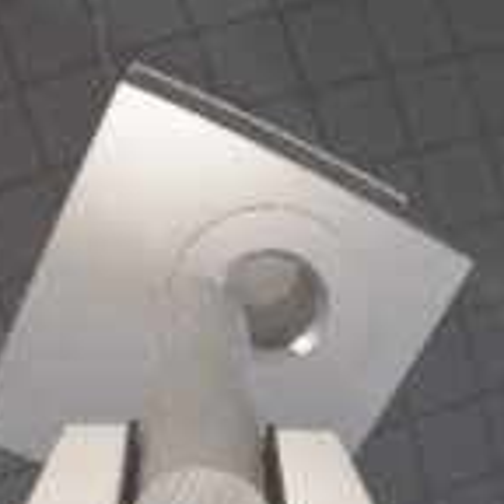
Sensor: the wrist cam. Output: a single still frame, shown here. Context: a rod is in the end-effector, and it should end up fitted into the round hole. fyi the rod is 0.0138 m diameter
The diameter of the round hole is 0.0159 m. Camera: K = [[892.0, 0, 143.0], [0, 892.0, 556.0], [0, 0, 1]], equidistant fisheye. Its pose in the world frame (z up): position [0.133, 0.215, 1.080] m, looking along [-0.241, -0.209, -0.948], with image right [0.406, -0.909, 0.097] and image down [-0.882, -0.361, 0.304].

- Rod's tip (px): [199, 306]
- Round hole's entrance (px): [269, 306]
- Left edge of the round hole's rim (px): [220, 315]
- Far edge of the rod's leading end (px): [205, 334]
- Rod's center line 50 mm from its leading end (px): [201, 469]
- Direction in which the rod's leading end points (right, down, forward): [0.05, -0.59, 0.80]
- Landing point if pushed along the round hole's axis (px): [199, 306]
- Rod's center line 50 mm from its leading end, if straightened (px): [210, 452]

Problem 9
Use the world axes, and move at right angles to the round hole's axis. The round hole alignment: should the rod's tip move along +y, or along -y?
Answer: -y

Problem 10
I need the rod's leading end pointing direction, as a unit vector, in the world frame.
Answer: [0.35, 0.00, -0.94]

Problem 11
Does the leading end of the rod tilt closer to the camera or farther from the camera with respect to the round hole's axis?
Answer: Closer

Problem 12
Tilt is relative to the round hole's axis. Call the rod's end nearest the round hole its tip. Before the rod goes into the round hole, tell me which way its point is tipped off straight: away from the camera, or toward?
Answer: Toward

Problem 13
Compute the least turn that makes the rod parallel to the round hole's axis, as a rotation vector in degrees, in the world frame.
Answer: [0, 3, 0]

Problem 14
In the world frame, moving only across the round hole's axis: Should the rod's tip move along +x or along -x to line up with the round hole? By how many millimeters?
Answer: +x, 4.5 mm

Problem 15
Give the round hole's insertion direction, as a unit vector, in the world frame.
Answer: [0.31, 0.00, -0.95]

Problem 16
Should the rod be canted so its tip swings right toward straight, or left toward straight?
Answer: Left

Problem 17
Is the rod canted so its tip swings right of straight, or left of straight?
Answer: Right
